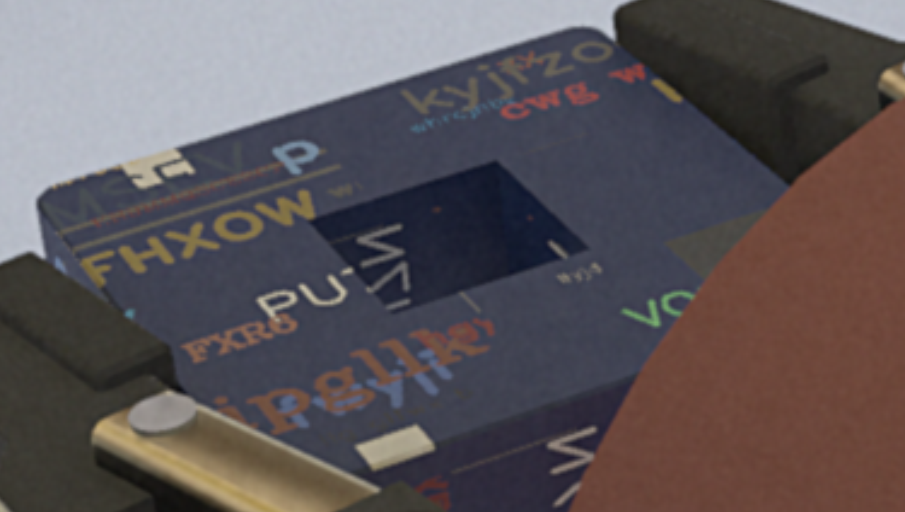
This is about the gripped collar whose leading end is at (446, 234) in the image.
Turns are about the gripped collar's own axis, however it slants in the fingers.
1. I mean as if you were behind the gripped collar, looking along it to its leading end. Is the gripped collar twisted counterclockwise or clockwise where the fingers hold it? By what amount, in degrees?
10 degrees counterclockwise

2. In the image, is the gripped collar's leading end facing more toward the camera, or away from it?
Toward

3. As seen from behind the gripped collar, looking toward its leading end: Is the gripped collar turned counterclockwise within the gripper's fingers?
Yes
